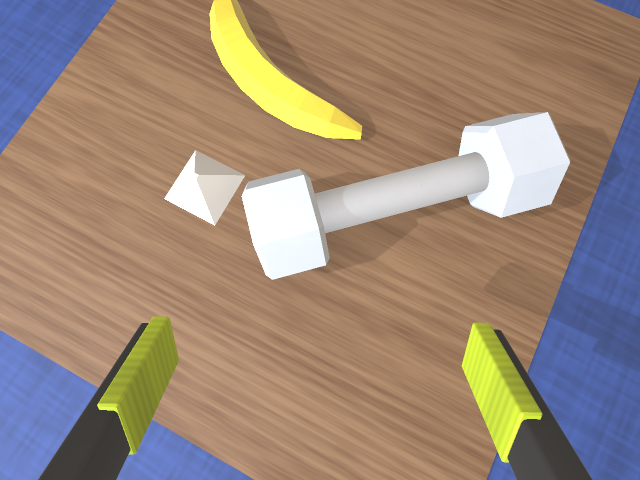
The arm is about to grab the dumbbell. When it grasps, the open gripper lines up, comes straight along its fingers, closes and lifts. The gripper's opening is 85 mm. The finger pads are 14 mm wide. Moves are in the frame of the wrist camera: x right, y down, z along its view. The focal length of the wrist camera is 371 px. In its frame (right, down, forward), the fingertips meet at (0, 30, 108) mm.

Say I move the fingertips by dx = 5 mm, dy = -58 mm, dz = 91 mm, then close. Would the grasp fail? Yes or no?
Yes

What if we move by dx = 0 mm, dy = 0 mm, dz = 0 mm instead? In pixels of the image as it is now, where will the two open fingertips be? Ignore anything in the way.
(173, 338) and (464, 344)

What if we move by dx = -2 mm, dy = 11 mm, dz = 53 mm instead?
(218, 332) and (414, 336)

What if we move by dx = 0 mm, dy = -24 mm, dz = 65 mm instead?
(229, 249) and (411, 253)

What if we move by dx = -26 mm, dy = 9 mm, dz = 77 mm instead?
(183, 315) and (353, 318)

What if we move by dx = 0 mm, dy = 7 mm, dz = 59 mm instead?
(226, 318) and (414, 322)

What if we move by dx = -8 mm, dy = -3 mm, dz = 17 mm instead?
(169, 316) and (421, 321)

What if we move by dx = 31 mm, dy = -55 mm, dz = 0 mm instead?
(279, 150) and (571, 155)
